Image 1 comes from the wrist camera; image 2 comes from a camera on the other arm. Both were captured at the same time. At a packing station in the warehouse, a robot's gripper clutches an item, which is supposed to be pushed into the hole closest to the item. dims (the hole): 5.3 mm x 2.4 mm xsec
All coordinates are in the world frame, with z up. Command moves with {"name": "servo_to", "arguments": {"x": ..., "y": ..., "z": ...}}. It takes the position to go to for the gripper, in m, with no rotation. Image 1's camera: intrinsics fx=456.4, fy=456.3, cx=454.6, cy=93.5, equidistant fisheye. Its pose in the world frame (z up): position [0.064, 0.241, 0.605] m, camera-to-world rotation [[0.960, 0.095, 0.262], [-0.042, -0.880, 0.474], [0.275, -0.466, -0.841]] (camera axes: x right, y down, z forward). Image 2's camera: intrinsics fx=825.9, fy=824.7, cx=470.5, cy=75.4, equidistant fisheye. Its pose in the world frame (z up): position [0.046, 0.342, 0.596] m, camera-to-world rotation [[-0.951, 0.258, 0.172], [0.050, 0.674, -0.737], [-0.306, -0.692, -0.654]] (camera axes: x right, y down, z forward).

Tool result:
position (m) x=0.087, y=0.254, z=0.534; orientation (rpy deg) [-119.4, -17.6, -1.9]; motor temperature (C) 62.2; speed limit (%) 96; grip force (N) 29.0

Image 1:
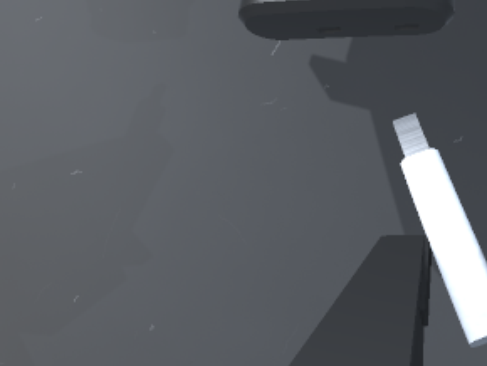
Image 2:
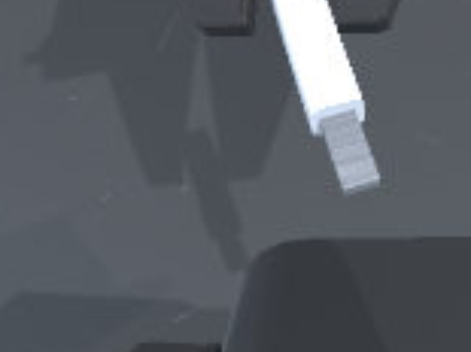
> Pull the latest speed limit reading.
96%

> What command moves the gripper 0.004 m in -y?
{"name": "servo_to", "arguments": {"x": 0.087, "y": 0.250, "z": 0.534}}

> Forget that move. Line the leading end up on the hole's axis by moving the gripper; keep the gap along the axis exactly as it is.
{"name": "servo_to", "arguments": {"x": 0.087, "y": 0.254, "z": 0.534}}
